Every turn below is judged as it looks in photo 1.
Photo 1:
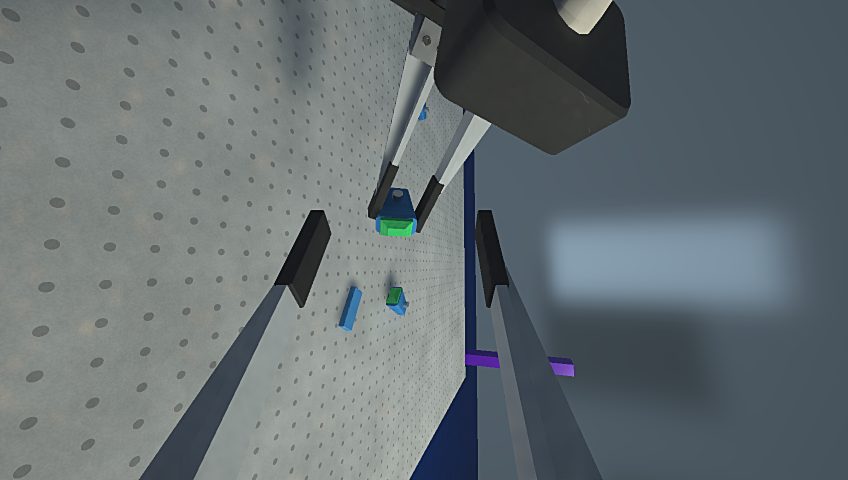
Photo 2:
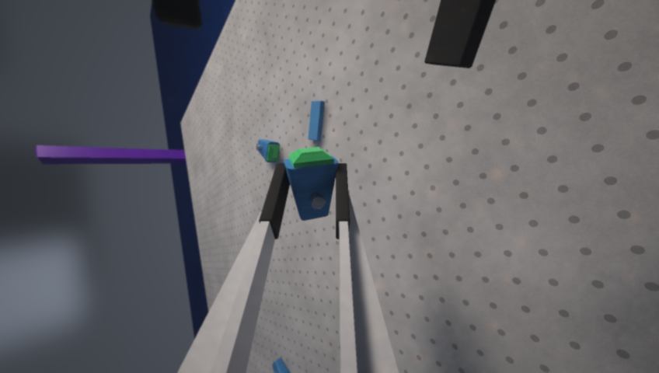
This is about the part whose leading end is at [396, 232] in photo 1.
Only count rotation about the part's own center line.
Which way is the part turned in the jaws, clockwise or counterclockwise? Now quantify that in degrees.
20° counterclockwise
